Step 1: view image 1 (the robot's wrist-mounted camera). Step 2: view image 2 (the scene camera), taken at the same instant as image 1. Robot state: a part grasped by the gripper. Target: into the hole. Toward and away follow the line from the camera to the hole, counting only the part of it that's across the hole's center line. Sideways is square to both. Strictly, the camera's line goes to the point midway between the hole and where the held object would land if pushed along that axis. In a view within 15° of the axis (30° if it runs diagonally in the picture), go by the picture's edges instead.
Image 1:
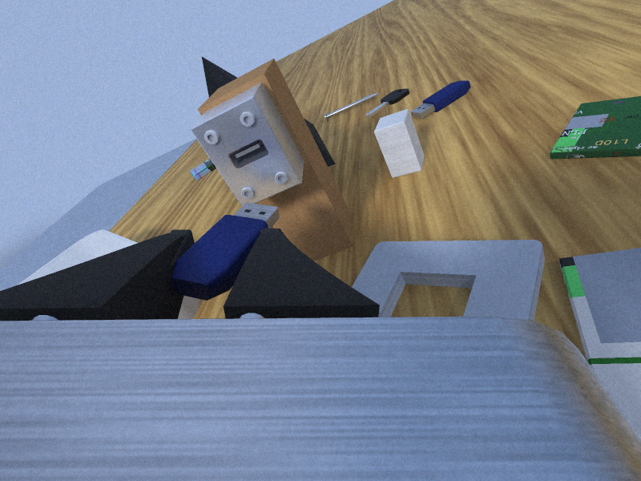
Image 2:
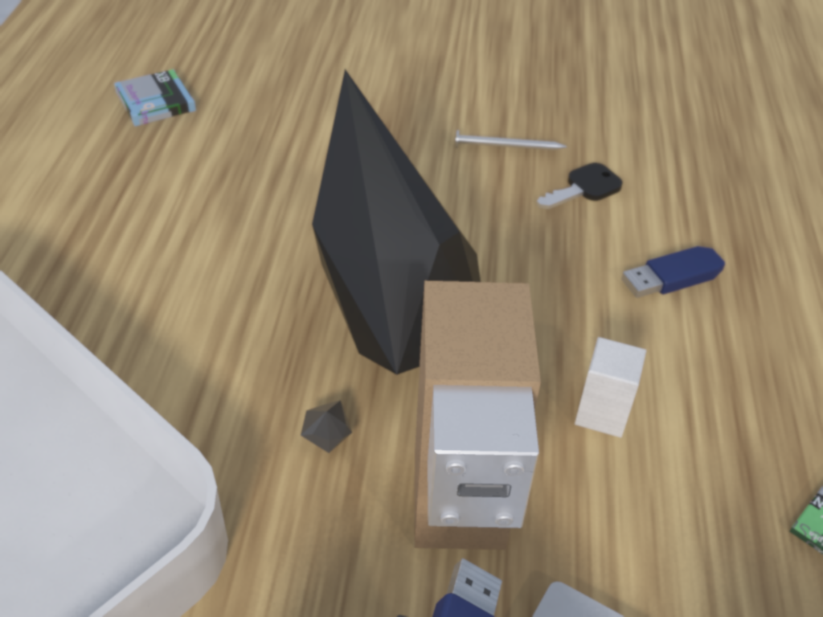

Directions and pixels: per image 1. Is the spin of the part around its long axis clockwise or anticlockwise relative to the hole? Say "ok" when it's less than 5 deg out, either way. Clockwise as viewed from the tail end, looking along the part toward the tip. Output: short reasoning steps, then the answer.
Across its tip, its midline runs from (247, 207) to (279, 212)
Matched to the hole, that would run from (249, 214) to (277, 205)
So it's rolled about 25° clockwise
Answer: clockwise

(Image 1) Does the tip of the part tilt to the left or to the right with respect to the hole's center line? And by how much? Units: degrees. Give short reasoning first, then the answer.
Tip at (263, 210)
30 mm back along its center line: (217, 259)
If it were straight, that would be at (249, 263)
The difference has a component of 31.3 px to the left
At about 3.68 px/mm, that's 31.3 / 3.68 = 8.5 mm
Its tail end leans asin(8.5 / 30) = 16° that way, so its tip points to the right
Answer: right, 16 deg

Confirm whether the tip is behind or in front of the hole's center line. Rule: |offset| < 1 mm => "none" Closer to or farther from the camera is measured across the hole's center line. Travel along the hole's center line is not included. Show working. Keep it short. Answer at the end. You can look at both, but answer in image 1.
Image 1: tip at (263, 210), hole at (248, 154)
Image 2: tip at (478, 572), hole at (484, 490)
Let g be the gap along the axis, d the offset away from image 1's camera, and s the offset to the right in image 1
s ≈ 10.8 mm
In image 1 it looks 15.0 mm out along the axis: 0.4 g + 0.91 d - 0.09 s = 15.0
In image 2 it looks 20.6 mm out along the axis: 0.84 g + 0.32 d + 0.44 s = 20.6
Solving: g = 14.6 mm, d = 11.1 mm
Answer: behind
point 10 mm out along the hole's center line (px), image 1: (243, 165)
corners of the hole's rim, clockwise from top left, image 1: (229, 155), (260, 140), (267, 153), (237, 167)
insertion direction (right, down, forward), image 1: [0.00, -0.56, 0.83]
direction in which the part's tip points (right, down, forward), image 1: [0.30, -0.52, 0.80]
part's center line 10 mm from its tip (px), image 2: (469, 605)
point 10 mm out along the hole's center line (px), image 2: (486, 524)
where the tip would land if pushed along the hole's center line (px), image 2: (475, 522)
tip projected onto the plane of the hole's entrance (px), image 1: (268, 190)
